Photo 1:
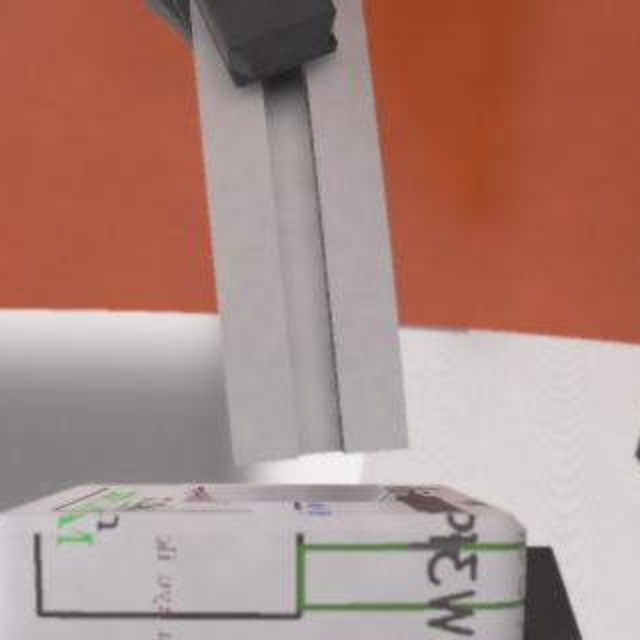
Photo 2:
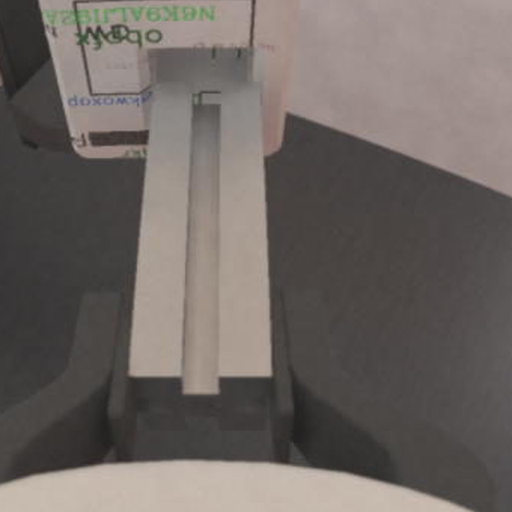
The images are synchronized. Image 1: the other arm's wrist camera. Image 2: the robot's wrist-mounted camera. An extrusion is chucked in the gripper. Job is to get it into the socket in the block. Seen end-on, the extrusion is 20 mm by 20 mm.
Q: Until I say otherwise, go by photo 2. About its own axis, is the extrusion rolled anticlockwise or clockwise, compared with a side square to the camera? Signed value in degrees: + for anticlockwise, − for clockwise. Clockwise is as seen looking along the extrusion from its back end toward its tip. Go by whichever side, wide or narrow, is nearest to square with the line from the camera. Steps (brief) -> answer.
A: Across its tip, its midline runs from (158, 120) to (258, 119)
Square to the camera, that would run from (157, 118) to (257, 121)
So it's rolled about 2° anticlockwise
Answer: 2

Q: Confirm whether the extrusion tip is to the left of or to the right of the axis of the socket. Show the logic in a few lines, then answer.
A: Tip at (207, 119), socket at (201, 91)
Gap along the axis ≈ 5.0 mm
Pushed straight in, it lands at (207, 101)
Its miss has a component of 6.1 px to the right
Scale that way ≈ 4.95 px/mm
Offset = 6.1 / 4.95 = 1.2 mm
Answer: Right

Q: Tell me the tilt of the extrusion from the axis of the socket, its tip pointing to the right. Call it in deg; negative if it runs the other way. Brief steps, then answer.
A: Tip at (207, 119)
50 mm back along its center line: (203, 339)
If it were straight, that would be at (210, 352)
The difference has a component of 7.4 px to the left
At about 6.18 px/mm, that's 7.4 / 6.18 = 1.2 mm
Its back end leans asin(1.2 / 50) = 1° that way, so its tip points to the right
Answer: 1

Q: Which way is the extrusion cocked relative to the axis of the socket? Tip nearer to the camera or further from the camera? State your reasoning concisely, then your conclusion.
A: Tip at (207, 119)
50 mm back along its center line: (203, 339)
If it were straight, that would be at (210, 352)
The difference has a component of 11.9 px nearer to the camera
At about 2.44 px/mm, that's 11.9 / 2.44 = 4.9 mm
Its back end leans asin(4.9 / 50) = 6° that way, so its tip points further from the camera
Answer: Further

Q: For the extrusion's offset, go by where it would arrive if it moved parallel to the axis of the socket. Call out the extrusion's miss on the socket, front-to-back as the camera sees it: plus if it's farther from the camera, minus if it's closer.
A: +3.1 mm

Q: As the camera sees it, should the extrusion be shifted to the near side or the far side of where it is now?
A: the near side
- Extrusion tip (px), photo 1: (317, 452)
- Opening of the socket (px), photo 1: (292, 493)
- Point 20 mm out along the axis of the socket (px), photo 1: (292, 329)
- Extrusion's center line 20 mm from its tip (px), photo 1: (301, 290)
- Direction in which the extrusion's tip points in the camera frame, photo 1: [0.10, 0.98, 0.15]
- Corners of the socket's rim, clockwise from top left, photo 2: (146, 55), (255, 54), (250, 124), (153, 125)
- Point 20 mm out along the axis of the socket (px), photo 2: (201, 170)
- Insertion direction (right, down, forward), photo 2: [-0.01, -0.90, 0.44]
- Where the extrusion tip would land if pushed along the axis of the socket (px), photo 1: (317, 492)
